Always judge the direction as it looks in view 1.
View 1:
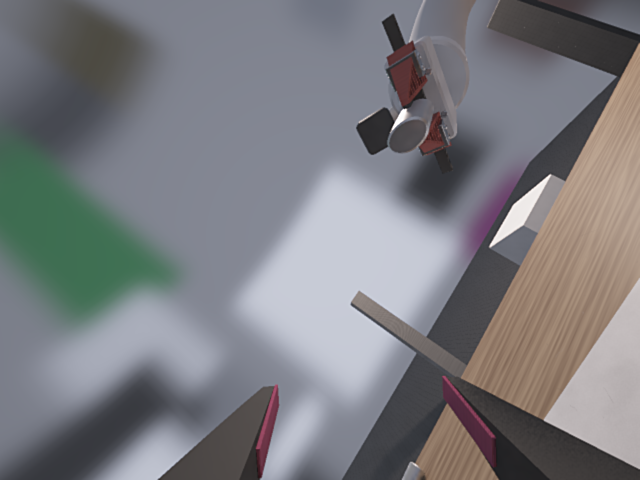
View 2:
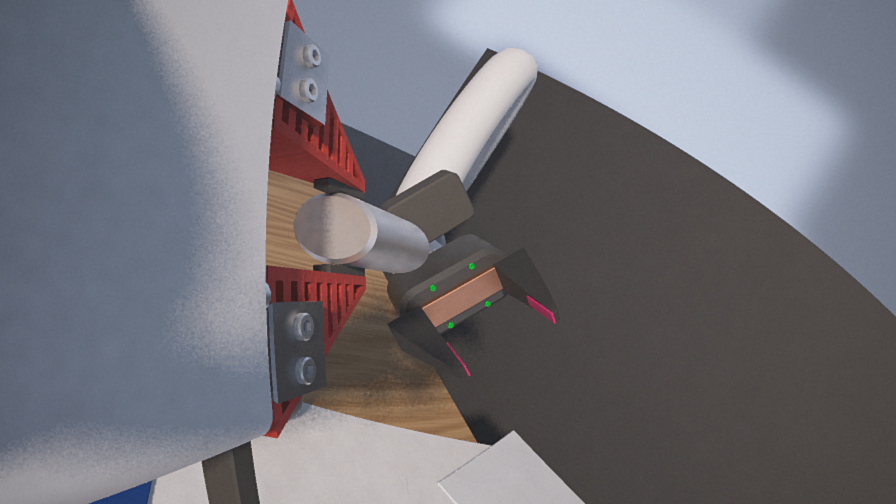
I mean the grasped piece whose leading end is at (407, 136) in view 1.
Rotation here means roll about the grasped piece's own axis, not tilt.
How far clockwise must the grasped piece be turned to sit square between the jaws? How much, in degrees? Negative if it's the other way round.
+15.6
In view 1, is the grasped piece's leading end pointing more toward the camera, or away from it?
Toward
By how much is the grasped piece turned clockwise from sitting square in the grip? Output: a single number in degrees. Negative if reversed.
-15.6
